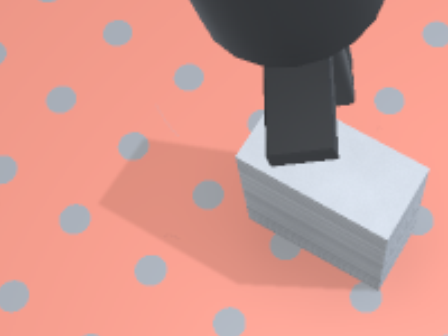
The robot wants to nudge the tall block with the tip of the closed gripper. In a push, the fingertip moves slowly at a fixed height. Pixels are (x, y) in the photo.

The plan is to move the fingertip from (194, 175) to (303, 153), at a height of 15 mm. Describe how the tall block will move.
It slides, and turns clockwise by about 20° (seen from above).
